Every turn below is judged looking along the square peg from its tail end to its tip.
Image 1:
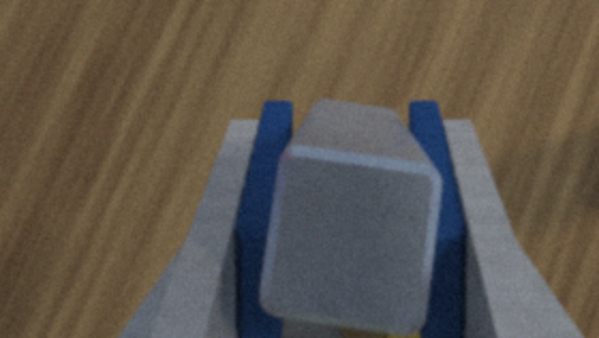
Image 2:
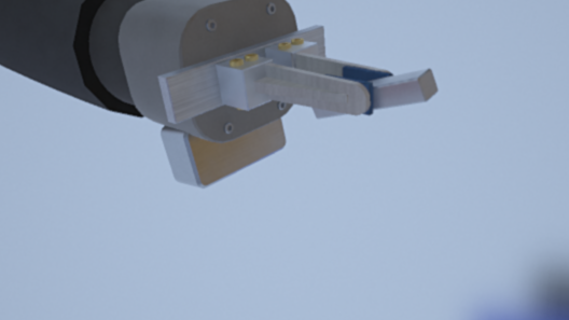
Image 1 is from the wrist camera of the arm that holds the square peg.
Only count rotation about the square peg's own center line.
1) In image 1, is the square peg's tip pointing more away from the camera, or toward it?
Away
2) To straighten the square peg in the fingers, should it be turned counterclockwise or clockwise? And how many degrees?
8° counterclockwise
